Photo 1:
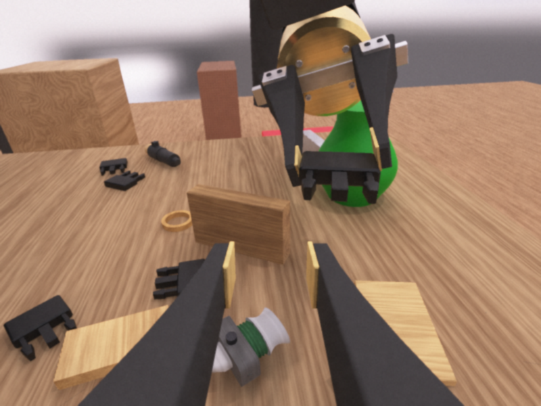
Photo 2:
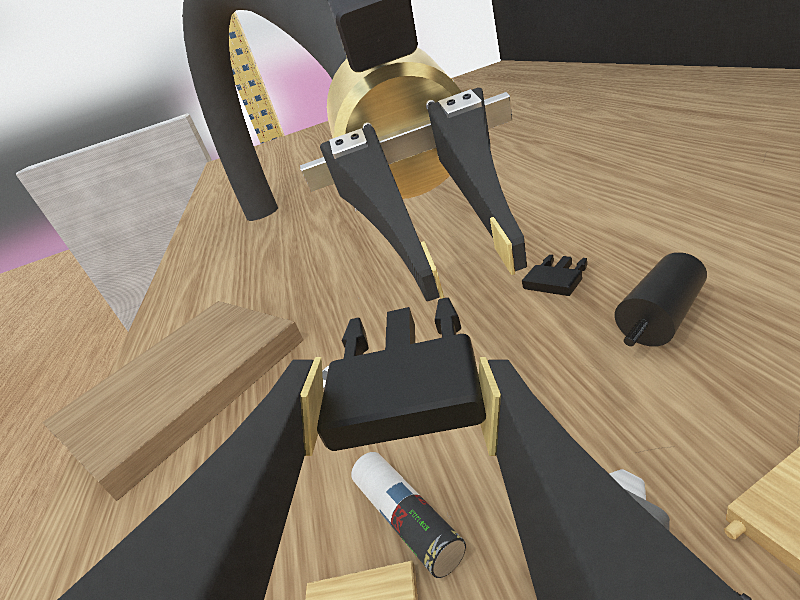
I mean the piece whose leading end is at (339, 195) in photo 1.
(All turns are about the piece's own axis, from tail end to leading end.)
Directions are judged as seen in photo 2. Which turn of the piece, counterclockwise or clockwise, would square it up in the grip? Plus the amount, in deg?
Clockwise, 15.5°
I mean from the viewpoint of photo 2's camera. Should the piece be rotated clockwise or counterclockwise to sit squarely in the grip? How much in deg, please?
Clockwise, 15.5°
